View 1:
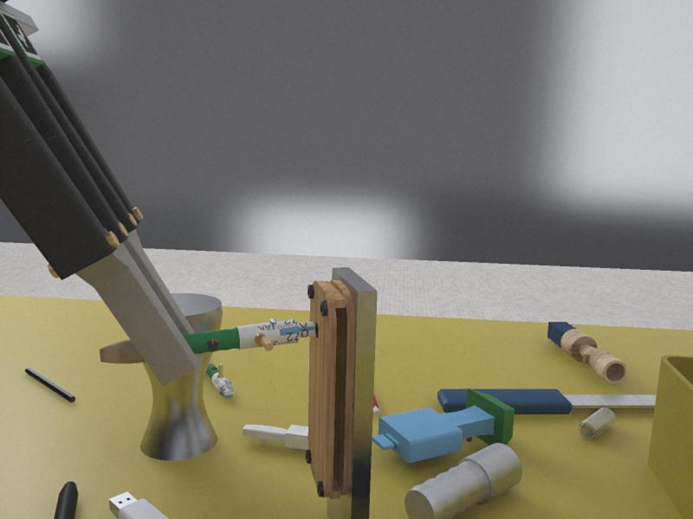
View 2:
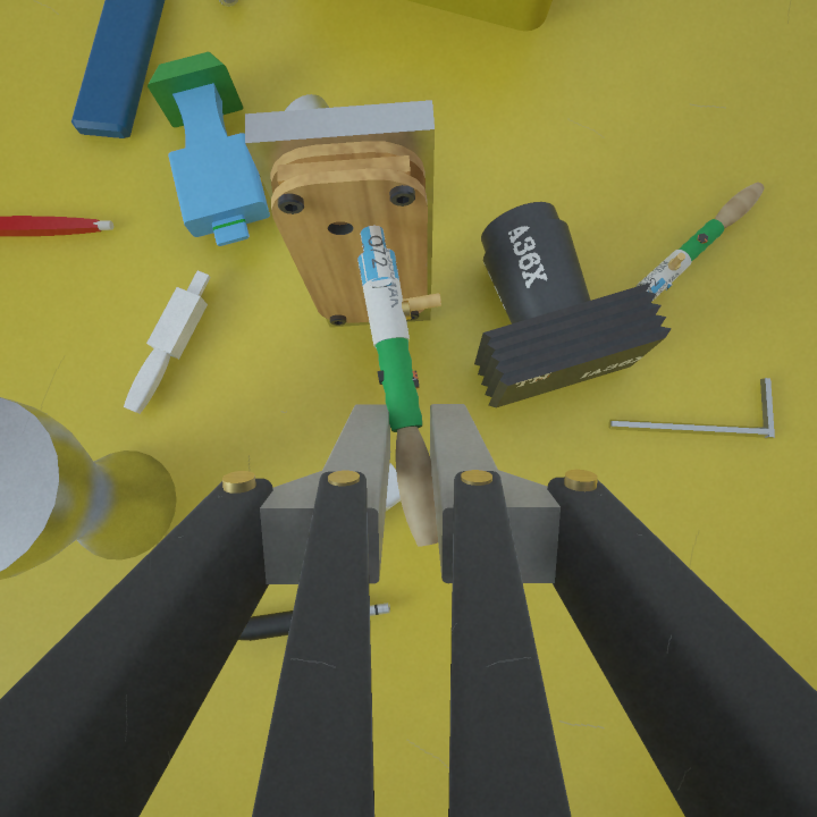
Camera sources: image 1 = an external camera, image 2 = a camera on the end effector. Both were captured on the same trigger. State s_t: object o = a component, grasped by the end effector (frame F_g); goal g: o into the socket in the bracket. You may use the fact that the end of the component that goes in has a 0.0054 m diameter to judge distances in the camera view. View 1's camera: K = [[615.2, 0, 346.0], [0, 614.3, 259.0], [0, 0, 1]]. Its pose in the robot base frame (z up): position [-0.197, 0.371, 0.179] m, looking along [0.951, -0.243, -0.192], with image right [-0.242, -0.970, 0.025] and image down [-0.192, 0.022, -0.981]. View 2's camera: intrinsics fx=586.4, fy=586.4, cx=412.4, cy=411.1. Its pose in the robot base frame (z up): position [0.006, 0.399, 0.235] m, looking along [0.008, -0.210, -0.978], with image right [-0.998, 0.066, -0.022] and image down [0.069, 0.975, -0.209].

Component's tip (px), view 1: (312, 328)
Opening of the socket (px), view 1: (316, 330)
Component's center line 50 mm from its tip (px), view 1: (170, 346)
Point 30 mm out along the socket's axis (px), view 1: (236, 334)
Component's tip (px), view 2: (371, 231)
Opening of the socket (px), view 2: (340, 228)
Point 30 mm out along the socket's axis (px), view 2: (345, 348)
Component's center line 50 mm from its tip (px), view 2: (409, 442)
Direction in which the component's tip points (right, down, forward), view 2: [-0.18, -0.97, 0.17]
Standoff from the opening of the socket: 3.0 mm
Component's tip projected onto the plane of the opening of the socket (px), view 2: (371, 219)
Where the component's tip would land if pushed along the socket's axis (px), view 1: (321, 328)
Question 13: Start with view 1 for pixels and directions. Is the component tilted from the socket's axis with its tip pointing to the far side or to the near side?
Far side
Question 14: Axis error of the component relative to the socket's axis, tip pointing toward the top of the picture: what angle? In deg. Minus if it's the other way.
4
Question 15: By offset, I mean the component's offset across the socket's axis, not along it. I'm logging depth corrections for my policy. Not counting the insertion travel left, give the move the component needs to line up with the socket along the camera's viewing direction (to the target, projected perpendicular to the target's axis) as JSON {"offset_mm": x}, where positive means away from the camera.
{"offset_mm": 8.2}
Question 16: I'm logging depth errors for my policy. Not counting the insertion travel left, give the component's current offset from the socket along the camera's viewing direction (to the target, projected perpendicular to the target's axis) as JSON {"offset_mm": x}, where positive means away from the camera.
{"offset_mm": -8.2}
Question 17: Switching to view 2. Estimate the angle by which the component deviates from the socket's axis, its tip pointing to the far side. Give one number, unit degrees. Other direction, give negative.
-2
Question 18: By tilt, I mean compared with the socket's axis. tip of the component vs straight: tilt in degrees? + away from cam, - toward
-2°
